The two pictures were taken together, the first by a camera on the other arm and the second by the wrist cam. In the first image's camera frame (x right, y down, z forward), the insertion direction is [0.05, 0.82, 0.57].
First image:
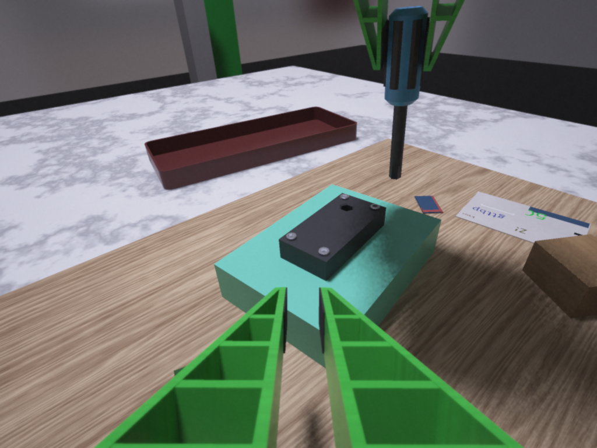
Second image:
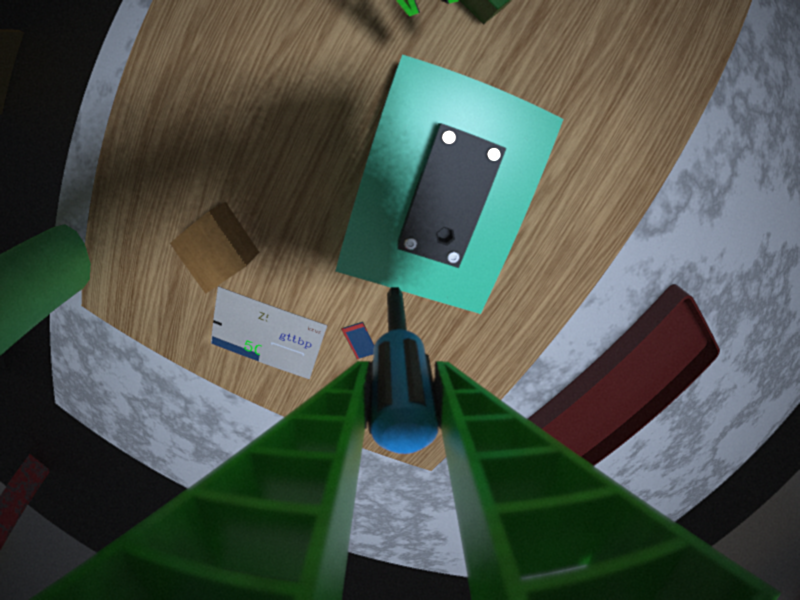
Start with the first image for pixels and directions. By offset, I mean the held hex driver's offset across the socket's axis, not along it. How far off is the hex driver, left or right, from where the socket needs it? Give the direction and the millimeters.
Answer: 30 mm right

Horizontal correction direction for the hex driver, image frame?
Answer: left

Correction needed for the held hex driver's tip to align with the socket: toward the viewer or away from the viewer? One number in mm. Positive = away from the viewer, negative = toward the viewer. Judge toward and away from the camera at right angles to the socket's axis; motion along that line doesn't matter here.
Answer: -22

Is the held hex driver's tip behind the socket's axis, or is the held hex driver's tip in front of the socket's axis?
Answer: behind

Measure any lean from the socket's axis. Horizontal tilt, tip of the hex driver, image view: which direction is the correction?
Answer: Left

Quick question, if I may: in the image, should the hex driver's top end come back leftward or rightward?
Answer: It should come back 2° rightward.

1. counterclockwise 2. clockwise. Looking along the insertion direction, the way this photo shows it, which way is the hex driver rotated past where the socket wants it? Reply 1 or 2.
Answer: 1
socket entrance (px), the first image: (346, 207)
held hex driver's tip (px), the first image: (394, 177)
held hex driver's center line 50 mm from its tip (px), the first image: (401, 102)
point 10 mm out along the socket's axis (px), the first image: (347, 194)
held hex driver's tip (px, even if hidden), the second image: (394, 292)
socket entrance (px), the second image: (445, 236)
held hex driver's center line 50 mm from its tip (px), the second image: (398, 347)
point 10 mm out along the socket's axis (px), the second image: (447, 242)
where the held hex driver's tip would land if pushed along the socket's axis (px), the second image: (394, 282)
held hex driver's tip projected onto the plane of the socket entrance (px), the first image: (392, 194)

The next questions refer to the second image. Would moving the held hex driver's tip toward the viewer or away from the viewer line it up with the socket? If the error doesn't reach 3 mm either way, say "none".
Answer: toward

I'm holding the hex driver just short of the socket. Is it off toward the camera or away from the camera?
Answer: It's off away from the camera.

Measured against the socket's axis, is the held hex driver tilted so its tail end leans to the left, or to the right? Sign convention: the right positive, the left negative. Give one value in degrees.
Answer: +2
